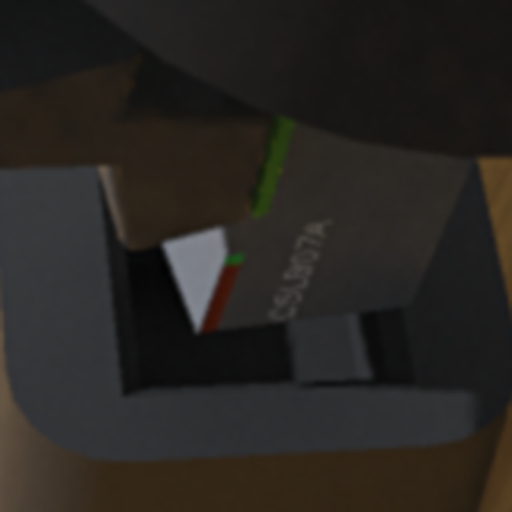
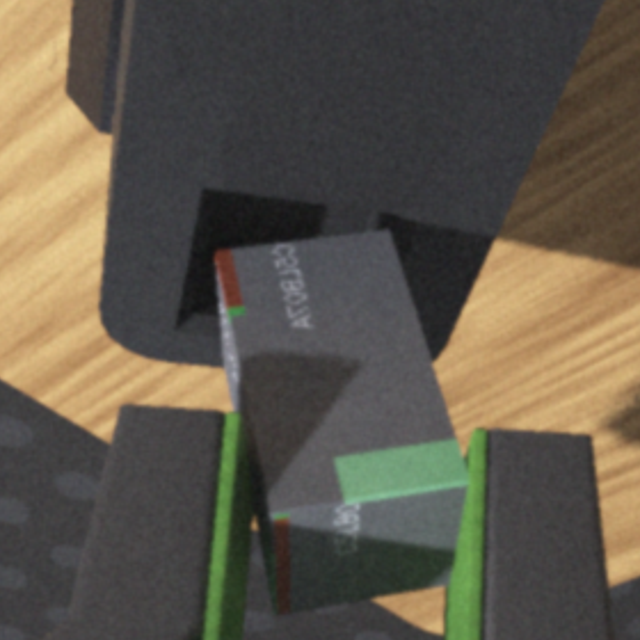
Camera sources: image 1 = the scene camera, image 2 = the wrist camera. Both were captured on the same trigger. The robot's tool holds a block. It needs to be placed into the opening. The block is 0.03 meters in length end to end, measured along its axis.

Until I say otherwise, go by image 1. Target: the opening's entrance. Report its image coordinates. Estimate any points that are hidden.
[252, 268]

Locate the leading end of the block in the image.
[267, 231]

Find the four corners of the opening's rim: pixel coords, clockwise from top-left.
[119, 175], [355, 167], [391, 365], [142, 377]

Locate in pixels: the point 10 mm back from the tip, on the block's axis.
[301, 140]

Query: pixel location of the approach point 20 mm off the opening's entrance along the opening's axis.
[283, 97]

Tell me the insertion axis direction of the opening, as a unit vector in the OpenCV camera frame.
[-0.12, 0.68, 0.73]

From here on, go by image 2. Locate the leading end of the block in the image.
[302, 299]

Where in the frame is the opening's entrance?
[292, 277]

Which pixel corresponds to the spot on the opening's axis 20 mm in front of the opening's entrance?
[298, 438]

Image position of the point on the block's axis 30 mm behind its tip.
[367, 549]

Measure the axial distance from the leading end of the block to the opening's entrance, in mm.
3.5 mm

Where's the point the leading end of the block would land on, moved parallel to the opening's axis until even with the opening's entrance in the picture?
[301, 273]

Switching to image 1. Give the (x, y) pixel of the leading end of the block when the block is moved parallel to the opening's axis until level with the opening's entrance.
[262, 259]

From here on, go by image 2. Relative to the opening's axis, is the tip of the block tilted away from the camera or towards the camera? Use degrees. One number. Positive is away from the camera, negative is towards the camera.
2

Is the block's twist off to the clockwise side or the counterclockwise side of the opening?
counterclockwise

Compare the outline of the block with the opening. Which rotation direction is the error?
Counterclockwise

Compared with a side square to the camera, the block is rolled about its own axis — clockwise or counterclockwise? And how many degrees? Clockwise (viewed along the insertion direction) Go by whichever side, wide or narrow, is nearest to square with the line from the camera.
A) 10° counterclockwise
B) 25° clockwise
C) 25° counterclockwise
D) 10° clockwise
D

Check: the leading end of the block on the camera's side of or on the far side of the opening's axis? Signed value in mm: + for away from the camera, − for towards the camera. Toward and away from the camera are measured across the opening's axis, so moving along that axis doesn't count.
-0.6

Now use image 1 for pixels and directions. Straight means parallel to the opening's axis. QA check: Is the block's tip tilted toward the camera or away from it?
The tip is tilted 6° toward the camera.

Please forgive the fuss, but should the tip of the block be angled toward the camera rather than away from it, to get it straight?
No
